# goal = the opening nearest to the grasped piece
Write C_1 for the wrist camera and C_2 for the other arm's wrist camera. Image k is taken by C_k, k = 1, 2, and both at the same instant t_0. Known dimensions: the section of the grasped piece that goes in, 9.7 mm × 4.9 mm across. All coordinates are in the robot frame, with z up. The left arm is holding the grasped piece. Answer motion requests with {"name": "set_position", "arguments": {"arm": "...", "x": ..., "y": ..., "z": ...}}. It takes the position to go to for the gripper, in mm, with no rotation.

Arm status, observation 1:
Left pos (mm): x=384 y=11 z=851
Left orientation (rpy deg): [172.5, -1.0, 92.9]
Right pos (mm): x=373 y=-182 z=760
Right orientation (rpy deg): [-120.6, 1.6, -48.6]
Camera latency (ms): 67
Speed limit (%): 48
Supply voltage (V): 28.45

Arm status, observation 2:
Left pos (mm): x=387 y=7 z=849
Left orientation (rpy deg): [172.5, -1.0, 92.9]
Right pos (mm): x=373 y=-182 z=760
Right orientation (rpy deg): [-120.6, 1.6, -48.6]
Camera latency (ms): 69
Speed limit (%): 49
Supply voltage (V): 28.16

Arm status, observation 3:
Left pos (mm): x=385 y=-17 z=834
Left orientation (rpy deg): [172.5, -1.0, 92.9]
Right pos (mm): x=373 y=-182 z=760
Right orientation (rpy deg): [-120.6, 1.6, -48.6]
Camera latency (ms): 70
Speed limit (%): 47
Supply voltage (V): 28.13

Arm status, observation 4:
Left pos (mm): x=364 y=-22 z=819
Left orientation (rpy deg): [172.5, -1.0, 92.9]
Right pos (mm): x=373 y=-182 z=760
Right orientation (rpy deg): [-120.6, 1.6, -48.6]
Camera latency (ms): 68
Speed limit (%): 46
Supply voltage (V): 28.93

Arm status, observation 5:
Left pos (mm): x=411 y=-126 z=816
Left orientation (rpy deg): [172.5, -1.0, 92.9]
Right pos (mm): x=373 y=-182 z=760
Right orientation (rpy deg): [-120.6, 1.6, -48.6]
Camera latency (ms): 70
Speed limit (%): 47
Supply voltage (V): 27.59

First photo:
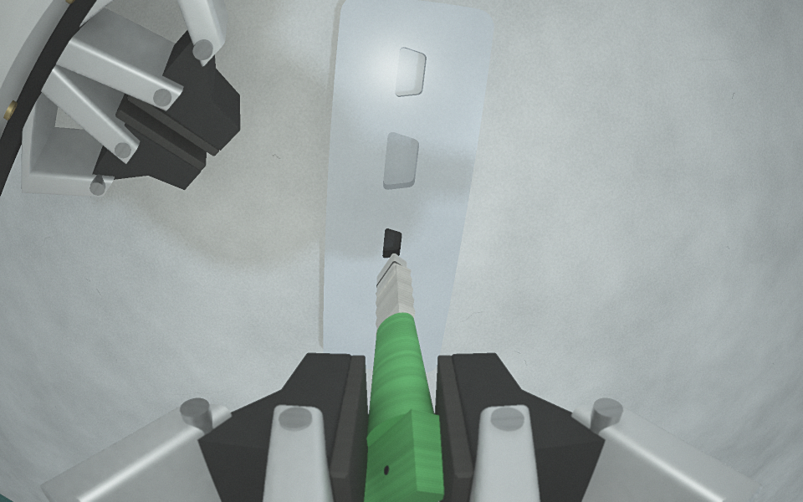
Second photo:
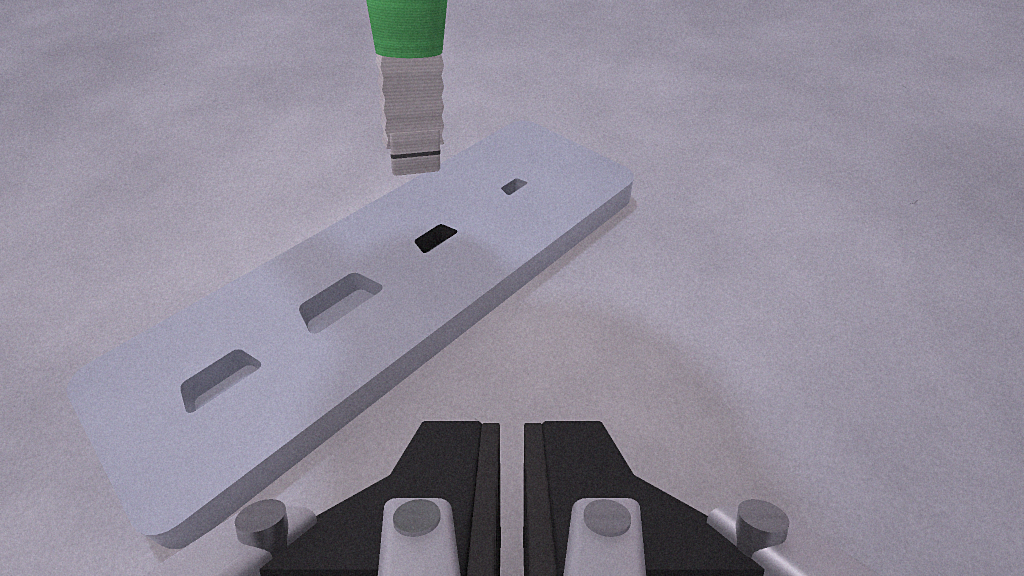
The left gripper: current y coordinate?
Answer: -126
